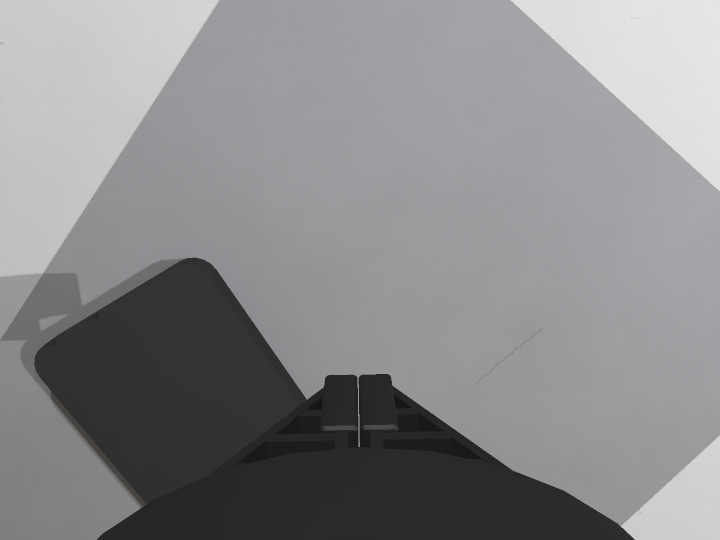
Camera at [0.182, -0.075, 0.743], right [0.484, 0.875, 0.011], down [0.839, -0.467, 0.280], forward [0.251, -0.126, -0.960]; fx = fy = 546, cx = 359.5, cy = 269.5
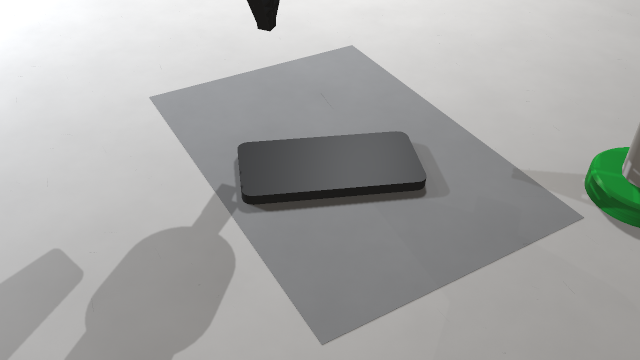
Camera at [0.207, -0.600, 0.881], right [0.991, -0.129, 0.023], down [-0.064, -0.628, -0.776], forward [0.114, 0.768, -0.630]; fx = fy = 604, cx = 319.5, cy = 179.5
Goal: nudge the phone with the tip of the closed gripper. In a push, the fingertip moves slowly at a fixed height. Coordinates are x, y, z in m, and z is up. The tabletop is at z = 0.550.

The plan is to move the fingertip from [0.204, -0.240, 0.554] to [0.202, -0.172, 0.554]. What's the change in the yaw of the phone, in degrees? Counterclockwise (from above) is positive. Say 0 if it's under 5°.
-28
